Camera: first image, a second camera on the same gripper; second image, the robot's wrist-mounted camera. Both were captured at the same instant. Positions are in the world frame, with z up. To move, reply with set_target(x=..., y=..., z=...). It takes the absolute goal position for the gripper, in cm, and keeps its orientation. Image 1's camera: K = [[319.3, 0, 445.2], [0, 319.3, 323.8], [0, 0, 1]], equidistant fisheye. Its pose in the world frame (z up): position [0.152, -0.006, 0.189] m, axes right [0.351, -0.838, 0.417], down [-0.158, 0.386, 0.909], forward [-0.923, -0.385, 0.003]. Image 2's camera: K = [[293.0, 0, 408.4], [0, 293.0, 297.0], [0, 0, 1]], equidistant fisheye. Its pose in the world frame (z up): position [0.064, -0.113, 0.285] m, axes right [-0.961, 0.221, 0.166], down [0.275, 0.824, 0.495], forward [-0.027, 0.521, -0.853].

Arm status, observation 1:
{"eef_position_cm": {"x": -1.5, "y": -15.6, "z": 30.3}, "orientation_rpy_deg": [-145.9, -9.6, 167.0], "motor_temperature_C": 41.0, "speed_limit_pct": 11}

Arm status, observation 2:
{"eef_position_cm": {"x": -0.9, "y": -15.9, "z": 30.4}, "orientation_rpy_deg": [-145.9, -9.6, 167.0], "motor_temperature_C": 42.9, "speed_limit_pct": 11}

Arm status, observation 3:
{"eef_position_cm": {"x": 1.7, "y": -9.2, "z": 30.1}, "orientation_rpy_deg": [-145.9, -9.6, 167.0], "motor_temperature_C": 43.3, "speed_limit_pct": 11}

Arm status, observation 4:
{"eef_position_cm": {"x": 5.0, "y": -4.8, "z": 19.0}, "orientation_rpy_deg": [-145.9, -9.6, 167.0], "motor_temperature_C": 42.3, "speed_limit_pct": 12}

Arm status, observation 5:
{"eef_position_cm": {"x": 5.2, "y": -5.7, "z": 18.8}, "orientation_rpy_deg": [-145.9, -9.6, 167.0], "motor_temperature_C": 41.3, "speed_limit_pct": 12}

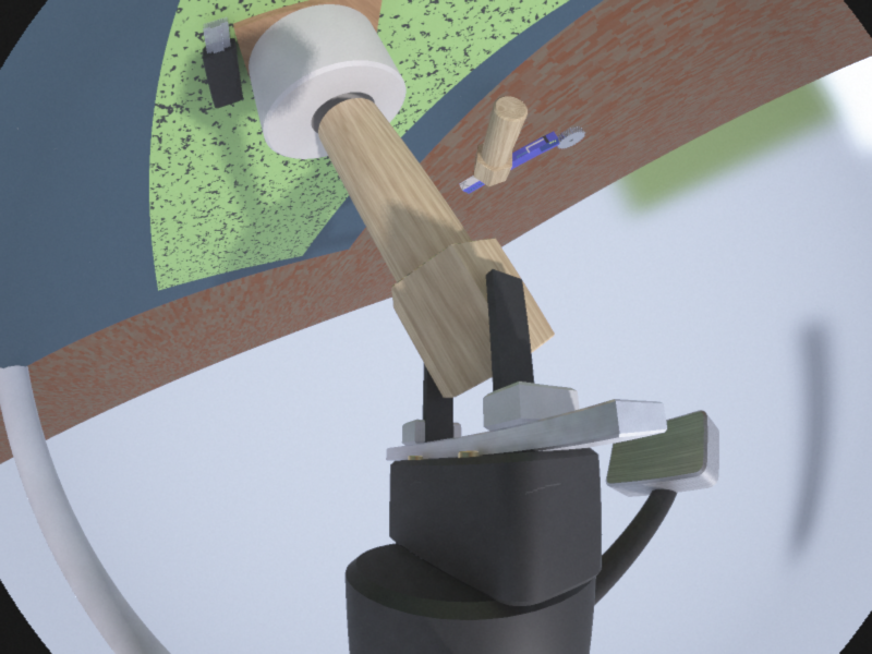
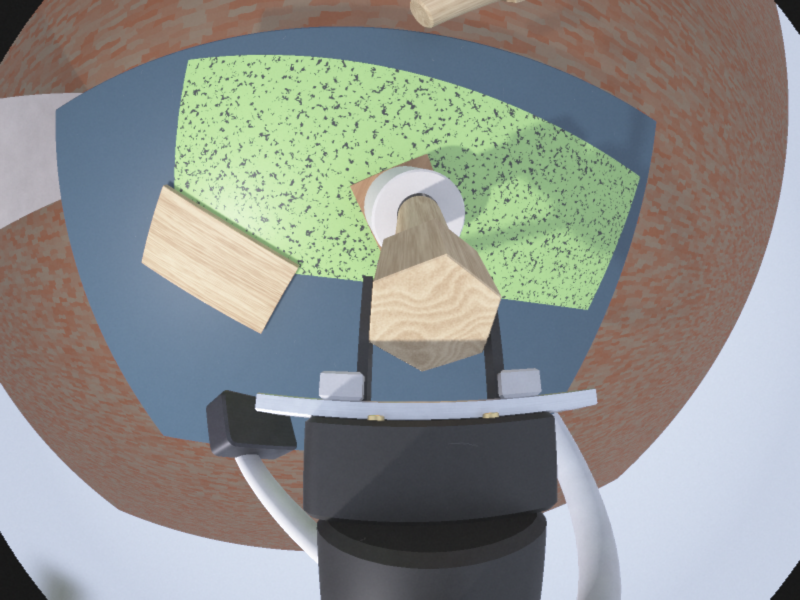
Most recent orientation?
[-145.9, -9.6, 167.0]

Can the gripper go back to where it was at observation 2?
set_target(x=-0.9, y=-15.9, z=30.4)

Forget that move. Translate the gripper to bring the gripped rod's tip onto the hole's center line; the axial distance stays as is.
set_target(x=5.1, y=-5.7, z=18.8)
